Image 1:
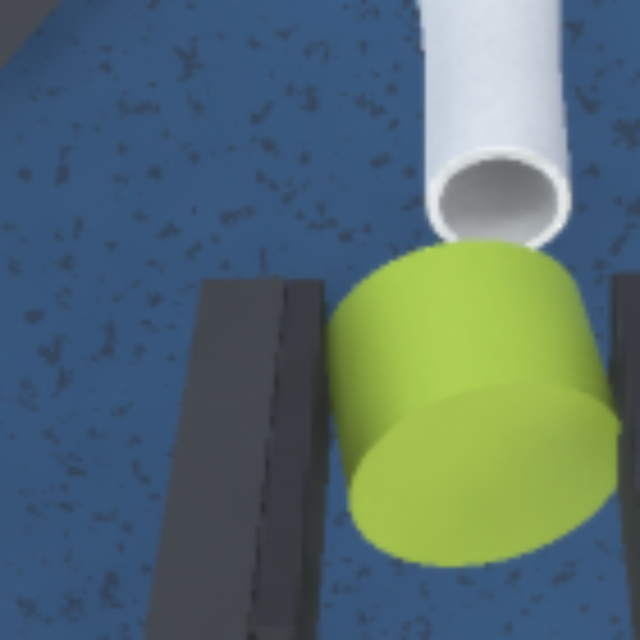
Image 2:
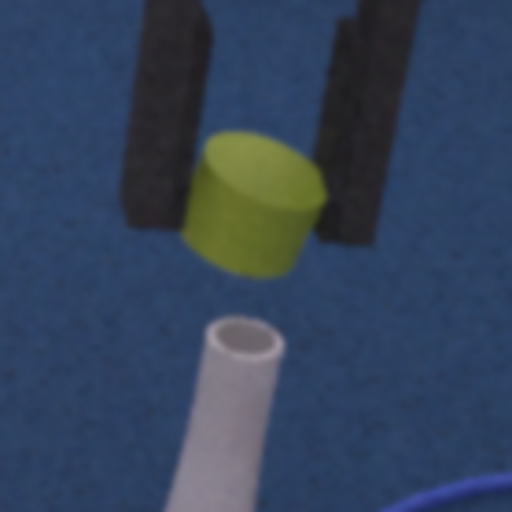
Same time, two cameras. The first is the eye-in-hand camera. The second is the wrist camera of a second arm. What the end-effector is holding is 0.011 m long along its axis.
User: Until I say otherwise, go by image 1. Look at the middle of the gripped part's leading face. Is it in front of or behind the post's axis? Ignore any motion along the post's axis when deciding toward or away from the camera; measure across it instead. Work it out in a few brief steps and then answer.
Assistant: Image 1: leading end at x=452, y=329, post at x=498, y=204
Image 2: leading end at x=235, y=240, post at x=245, y=338
Let g be the gap along the axis, d the offset away from image 1's camera, and s the offset to the right in image 1
s ≈ -3.3 mm
In image 1 it looks 7.6 mm out along the axis: 0.67 g + 0.74 d + 0.01 s = 7.6
In image 2 it looks 12.2 mm out along the axis: 0.86 g - 0.5 d + 0.13 s = 12.2
Solving: g = 13.5 mm, d = -2.0 mm
Answer: In front
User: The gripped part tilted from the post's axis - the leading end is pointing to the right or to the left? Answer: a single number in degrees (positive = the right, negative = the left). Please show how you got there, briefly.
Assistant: Leading end at x=452, y=329
10 mm back along its center line: x=485, y=460
If it were straight, that would be at x=454, y=455
The difference has a component of 30.9 px to the right
At about 16.98 px/mm, that's 30.9 / 16.98 = 1.8 mm
Its tail end leans asin(1.8 / 10) = 10° that way, so its leading end points to the left
Answer: -10
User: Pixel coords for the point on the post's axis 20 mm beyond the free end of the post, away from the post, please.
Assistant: x=509, y=429
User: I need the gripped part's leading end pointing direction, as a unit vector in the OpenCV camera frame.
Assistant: [-0.20, -0.57, 0.80]
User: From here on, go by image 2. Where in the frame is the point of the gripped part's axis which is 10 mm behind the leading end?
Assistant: x=263, y=177
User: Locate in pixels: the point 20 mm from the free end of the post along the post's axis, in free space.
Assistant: x=271, y=206
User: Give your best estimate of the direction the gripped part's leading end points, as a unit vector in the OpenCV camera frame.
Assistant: [-0.36, 0.78, 0.52]
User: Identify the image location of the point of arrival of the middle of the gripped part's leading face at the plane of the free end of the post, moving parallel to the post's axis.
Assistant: x=219, y=328
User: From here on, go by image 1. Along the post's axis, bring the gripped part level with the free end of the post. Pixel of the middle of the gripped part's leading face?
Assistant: x=450, y=183
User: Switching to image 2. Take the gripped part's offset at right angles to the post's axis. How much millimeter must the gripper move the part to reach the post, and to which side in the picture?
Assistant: 3.7 mm to the right
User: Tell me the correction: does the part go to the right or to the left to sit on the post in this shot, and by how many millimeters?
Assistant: To the right, 3.7 millimeters
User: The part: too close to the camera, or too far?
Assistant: Too far
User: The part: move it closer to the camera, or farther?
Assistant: Closer
